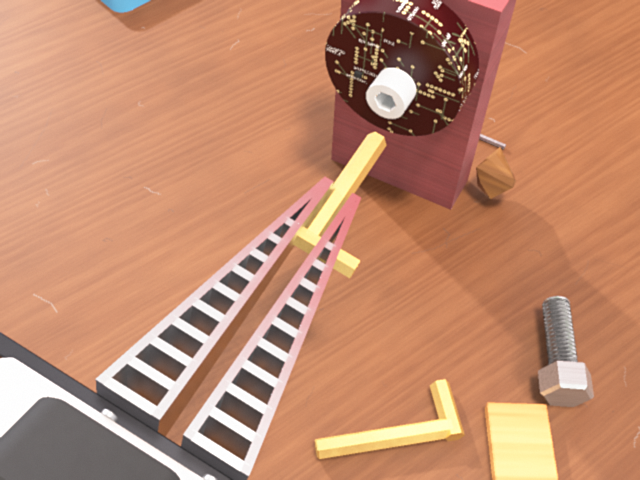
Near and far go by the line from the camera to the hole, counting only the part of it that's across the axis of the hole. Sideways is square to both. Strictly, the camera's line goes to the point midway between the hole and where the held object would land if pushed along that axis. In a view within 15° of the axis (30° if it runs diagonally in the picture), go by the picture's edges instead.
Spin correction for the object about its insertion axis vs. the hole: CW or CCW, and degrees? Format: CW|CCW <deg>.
CCW 12

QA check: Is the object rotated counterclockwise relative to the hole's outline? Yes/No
No

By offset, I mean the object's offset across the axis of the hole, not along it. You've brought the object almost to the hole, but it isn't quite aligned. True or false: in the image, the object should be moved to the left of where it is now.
True

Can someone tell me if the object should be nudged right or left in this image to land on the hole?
It should be nudged left.

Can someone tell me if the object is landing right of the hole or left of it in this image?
It's landing right of it.

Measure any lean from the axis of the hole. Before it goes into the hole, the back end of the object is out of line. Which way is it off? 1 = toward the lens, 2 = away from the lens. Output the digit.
2

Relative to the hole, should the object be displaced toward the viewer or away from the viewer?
Toward the viewer
